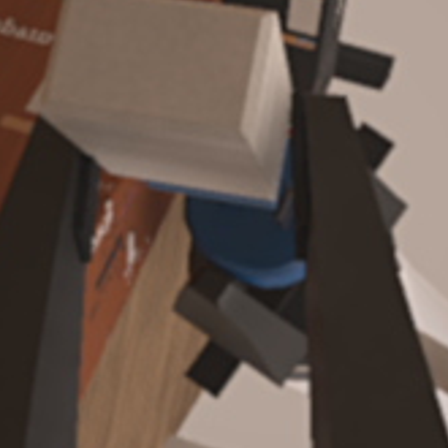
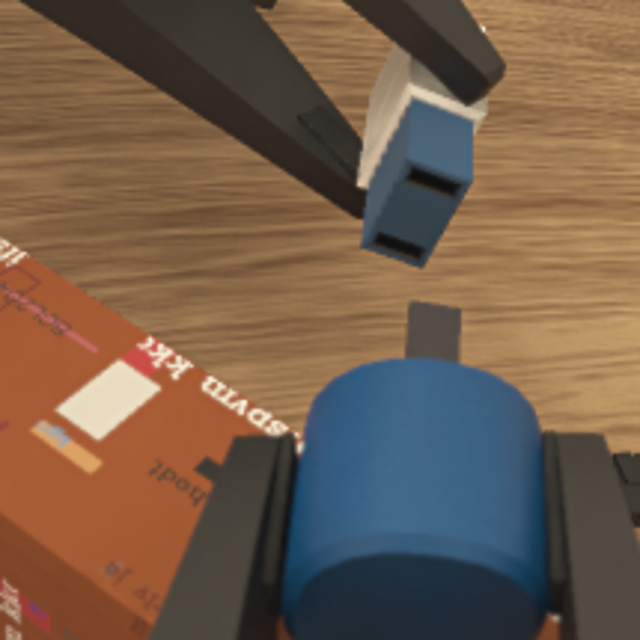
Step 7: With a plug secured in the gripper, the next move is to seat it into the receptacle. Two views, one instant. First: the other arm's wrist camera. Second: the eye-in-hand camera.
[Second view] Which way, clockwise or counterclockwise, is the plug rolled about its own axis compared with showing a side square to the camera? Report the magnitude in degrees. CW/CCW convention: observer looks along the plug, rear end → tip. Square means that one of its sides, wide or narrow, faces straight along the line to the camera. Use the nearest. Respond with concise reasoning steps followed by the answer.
Across its tip, its midline runs from (400, 339) to (449, 347)
Square to the camera, that would run from (400, 342) to (450, 344)
So it's rolled about 8° clockwise
Final answer: Clockwise, 8 degrees
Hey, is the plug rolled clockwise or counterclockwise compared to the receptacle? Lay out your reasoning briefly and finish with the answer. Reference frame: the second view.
Across its tip, its midline runs from (400, 339) to (449, 347)
Matched to the receptacle, that would run from (402, 335) to (448, 351)
So it's rolled about 13° counterclockwise
Final answer: Counterclockwise
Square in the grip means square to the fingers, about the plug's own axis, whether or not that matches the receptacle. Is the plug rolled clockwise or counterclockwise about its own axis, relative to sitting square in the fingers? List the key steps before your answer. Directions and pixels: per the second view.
Across its tip, its midline runs from (400, 339) to (449, 347)
Square in the fingers, that would run from (400, 343) to (450, 343)
So it's rolled about 12° clockwise
Final answer: Clockwise
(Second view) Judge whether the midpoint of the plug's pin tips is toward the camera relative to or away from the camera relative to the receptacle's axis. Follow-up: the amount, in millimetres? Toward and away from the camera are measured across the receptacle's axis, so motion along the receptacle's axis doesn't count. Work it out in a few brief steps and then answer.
The second view: tip at (425, 343), receptacle at (415, 216)
The first view: tip at (250, 187), receptacle at (219, 164)
Let g be the gap along the axis, d the offset away from the second view's camera, and s the offset to the right in the second view
s ≈ 2.3 mm
In the second view it looks 16.1 mm out along the axis: 0.58 g + 0.81 d - 0.01 s = 16.1
In the first view it looks 6.2 mm out along the axis: 0.23 g - 0.87 d - 0.44 s = 6.2
Solving: g = 28.8 mm, d = -0.7 mm
Final answer: Toward, 0.7 mm
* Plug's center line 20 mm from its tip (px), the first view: (258, 205)
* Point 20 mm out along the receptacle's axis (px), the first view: (234, 188)
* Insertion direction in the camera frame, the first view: [-0.06, -0.17, -0.98]
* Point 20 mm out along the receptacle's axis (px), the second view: (409, 302)
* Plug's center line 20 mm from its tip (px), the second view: (419, 462)
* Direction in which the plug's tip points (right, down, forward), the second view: [-0.01, -0.79, 0.61]
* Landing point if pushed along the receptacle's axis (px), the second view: (431, 213)
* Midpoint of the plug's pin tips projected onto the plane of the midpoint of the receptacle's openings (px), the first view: (231, 153)
